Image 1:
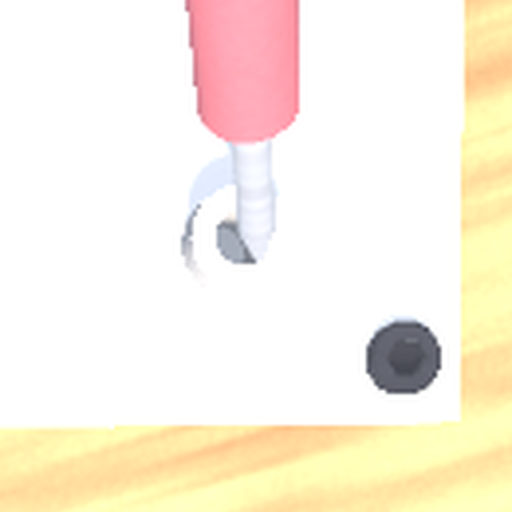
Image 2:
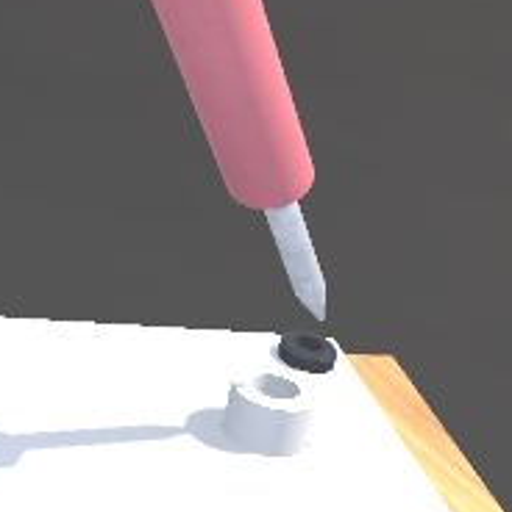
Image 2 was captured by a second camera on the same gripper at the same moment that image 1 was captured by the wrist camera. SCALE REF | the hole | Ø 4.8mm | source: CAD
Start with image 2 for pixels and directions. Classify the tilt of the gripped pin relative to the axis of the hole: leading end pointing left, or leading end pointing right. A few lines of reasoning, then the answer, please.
Leading end at x=321, y=319
30 mm back along its center line: x=231, y=69
If it were straight, that would be at x=393, y=16
The difference has a component of 142.4 px left
At about 12.98 px/mm, that's 142.4 / 12.98 = 11.0 mm
Its tail end leans asin(11.0 / 30) = 22° that way, so its leading end points right
So: right
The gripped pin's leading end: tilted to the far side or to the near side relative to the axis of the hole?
far side
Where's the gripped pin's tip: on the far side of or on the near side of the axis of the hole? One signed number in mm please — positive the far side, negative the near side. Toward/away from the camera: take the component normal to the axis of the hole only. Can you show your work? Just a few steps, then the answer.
Image 2: leading end at x=321, y=319, hole at x=276, y=386
Image 1: leading end at x=259, y=262, hole at x=242, y=237
Let g be the gap along the axis, d the offset away from image 2's camera, and s the offset to the right in image 2
s ≈ 2.8 mm
In image 2 it looks 7.6 mm out along the axis: 0.87 g + 0.5 d - 0.01 s = 7.6
In image 1 it looks 2.4 mm across the axis (down is positive): 0.85 d + 0.52 s = 2.4
Solving: g = 8.1 mm, d = 1.1 mm
So: 1.1
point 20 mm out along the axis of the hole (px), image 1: x=294, y=203
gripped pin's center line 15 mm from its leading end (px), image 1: x=251, y=137
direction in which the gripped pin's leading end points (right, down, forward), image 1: [0.15, 0.44, 0.88]
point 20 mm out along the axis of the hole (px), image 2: x=316, y=205
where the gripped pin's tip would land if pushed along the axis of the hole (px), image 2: x=304, y=388
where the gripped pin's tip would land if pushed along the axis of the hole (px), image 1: x=240, y=273
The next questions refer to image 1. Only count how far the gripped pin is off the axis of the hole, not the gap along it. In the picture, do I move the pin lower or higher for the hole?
Move it higher in the picture.
